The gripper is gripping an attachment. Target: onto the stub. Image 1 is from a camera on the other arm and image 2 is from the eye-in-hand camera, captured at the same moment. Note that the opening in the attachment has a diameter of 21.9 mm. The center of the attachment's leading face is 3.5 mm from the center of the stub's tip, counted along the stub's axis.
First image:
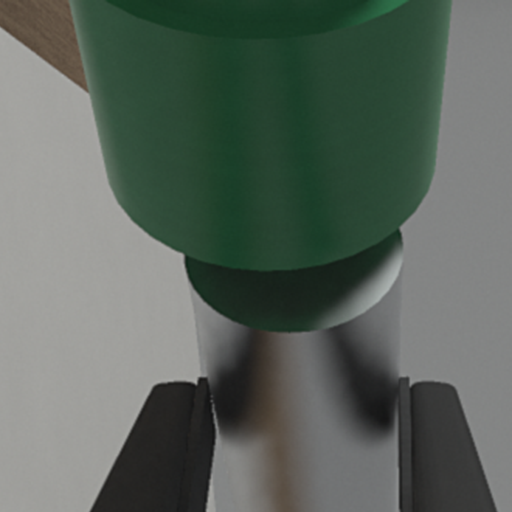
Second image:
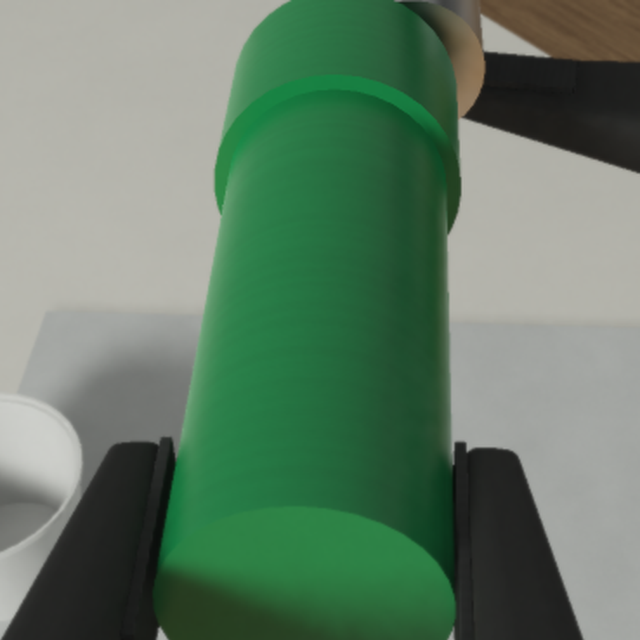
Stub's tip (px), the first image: (293,247)
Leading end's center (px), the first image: (272,150)
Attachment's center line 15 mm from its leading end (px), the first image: (264,10)
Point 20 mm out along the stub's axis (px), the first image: (278,66)
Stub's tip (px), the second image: (411,71)
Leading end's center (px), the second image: (344,98)
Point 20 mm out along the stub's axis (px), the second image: (411,151)
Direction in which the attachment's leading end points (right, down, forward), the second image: [0.03, -0.72, 0.69]
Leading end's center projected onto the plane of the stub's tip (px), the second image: (345,85)
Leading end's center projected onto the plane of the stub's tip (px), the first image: (274,178)
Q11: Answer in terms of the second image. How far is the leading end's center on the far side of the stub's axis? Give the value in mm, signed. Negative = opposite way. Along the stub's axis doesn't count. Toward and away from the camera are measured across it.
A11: 2
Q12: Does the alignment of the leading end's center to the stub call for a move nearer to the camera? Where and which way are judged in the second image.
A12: Yes
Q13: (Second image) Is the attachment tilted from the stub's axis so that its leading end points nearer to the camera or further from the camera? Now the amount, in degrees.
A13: Further, 2°
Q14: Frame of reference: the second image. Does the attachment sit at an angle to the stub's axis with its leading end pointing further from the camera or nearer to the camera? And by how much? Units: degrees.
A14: Further, 2°
